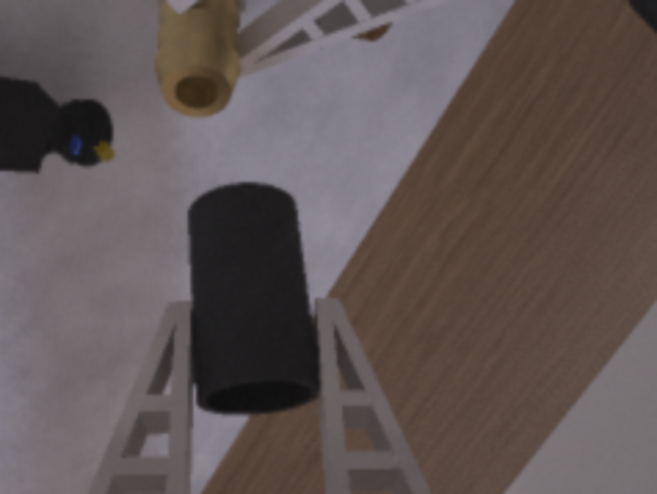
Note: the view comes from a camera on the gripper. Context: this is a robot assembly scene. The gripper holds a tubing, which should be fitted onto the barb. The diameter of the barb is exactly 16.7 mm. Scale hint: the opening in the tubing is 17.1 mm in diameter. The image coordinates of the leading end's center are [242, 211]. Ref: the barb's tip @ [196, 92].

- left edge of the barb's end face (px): [162, 91]
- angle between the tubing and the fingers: 8 degrees

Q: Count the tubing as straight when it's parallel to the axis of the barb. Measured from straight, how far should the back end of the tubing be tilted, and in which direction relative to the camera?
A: 7°, toward the camera

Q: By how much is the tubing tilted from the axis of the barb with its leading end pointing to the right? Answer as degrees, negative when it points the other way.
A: -4

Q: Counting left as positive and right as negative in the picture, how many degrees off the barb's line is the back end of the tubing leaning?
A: -4°

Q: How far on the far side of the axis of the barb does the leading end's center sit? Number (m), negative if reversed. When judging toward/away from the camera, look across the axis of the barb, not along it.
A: 0.011

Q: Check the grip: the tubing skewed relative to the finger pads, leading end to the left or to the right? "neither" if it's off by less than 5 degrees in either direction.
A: neither
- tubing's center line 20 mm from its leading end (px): [251, 312]
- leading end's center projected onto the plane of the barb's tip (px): [241, 134]
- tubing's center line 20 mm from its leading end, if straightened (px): [243, 306]
